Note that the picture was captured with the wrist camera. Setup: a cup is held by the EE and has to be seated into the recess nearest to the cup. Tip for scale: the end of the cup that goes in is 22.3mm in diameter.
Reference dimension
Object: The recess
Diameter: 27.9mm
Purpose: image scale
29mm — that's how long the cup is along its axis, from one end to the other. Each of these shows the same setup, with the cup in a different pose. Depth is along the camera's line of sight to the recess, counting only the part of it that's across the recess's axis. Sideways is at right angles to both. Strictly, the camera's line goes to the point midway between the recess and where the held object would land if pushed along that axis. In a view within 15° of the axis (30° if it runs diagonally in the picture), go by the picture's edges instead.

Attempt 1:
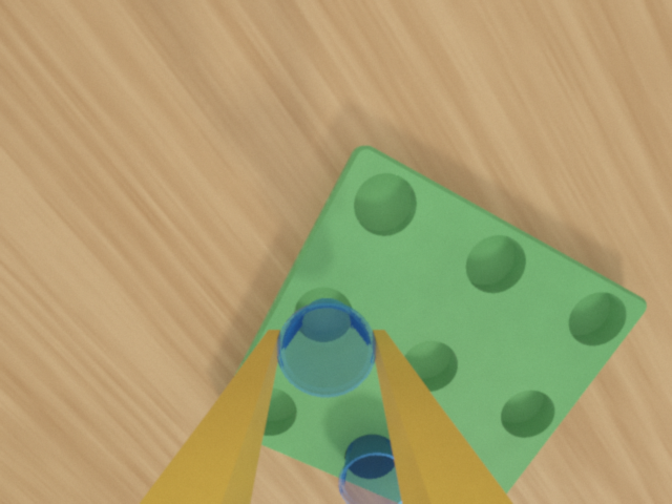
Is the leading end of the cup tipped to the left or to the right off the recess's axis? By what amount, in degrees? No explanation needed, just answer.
0°

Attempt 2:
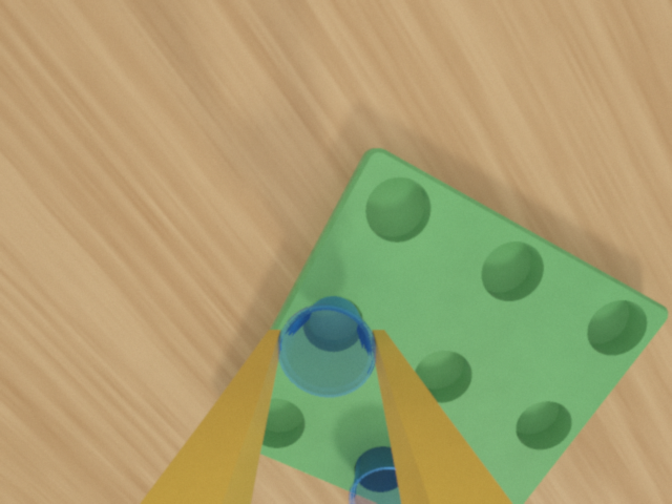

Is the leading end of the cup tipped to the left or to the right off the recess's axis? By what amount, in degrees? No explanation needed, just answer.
6° right

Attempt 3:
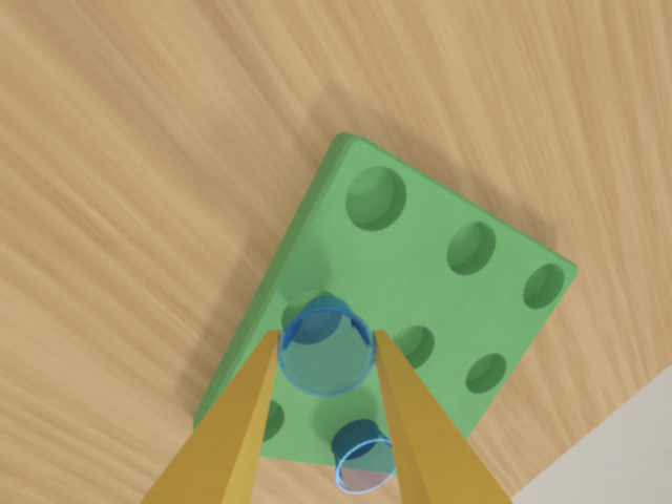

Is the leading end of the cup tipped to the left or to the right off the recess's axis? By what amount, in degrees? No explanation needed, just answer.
13° right

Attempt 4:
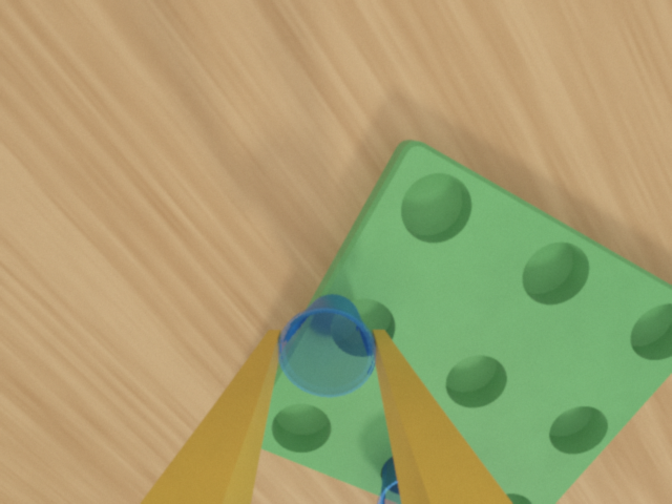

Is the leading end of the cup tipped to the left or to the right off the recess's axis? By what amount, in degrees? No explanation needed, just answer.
5° right

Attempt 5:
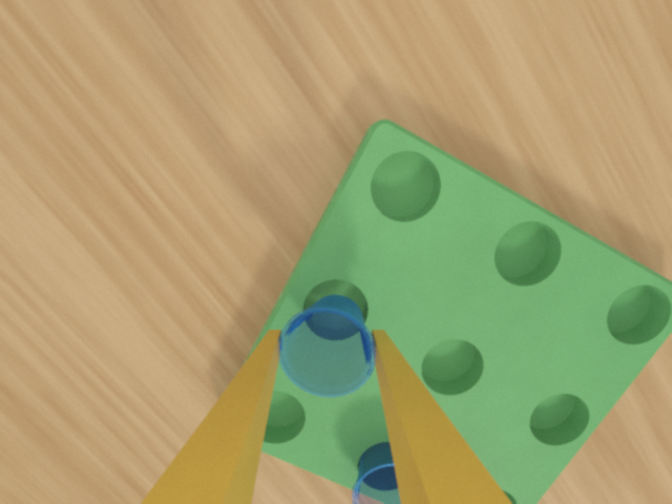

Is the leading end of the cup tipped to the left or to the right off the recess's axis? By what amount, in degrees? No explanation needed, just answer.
9° right

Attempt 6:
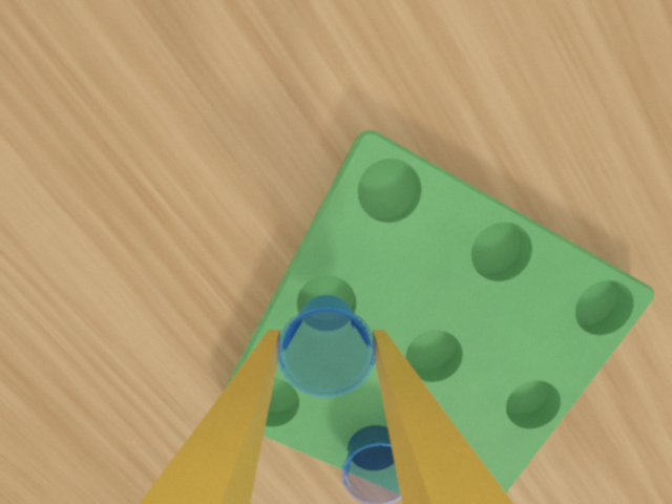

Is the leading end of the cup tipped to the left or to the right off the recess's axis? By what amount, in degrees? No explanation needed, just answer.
0°

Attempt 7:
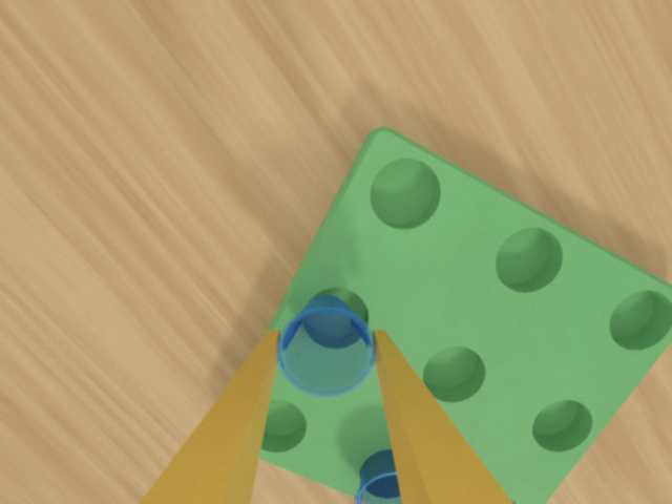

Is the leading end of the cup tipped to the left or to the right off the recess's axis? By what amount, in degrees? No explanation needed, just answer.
0°

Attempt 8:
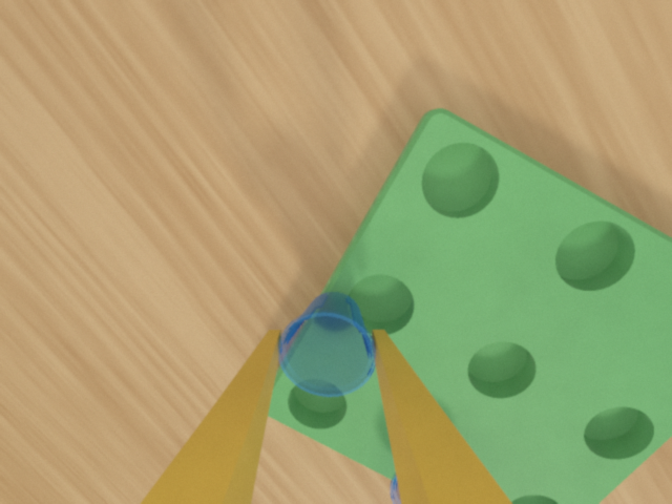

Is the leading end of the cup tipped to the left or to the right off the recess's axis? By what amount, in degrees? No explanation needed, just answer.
2° left
